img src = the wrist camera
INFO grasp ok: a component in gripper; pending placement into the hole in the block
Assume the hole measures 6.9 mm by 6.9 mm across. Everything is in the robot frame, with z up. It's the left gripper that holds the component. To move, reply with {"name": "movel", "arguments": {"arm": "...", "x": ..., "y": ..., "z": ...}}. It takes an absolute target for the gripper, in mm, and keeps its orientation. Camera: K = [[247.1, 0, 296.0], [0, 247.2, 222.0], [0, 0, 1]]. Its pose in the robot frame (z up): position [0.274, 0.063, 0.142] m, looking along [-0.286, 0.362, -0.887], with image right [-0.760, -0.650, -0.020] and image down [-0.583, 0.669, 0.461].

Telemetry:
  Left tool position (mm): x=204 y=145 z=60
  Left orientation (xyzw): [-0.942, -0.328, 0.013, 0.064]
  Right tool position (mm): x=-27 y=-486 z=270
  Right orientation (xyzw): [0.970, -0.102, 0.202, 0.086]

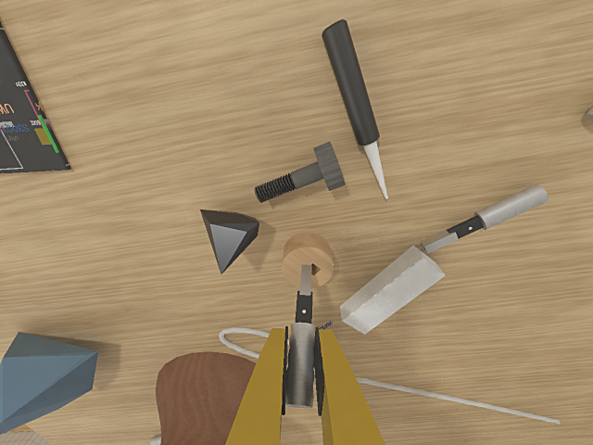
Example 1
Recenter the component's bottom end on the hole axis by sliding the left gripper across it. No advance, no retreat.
{"name": "movel", "arguments": {"arm": "left", "x": 199, "y": 145, "z": 60}}
